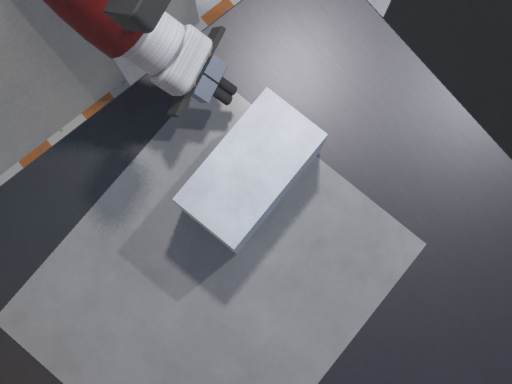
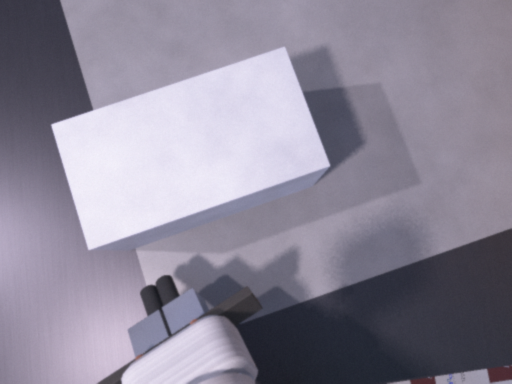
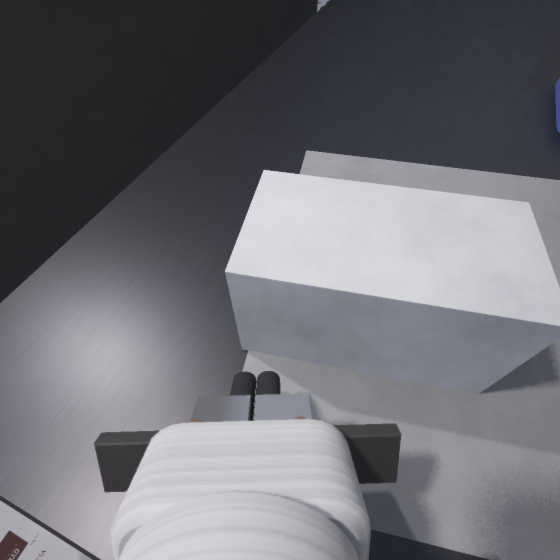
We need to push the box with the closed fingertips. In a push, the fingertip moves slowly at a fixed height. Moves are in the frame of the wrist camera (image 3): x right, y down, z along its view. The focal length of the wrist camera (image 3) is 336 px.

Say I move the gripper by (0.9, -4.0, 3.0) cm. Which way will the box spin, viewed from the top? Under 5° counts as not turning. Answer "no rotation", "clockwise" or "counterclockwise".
clockwise

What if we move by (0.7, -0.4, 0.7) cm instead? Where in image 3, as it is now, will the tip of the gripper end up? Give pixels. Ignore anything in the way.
(271, 366)

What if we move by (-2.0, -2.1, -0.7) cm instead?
(211, 338)

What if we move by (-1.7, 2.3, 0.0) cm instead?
(220, 427)

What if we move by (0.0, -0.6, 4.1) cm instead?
(261, 349)

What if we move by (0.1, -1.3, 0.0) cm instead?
(258, 353)

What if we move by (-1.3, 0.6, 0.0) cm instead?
(230, 391)
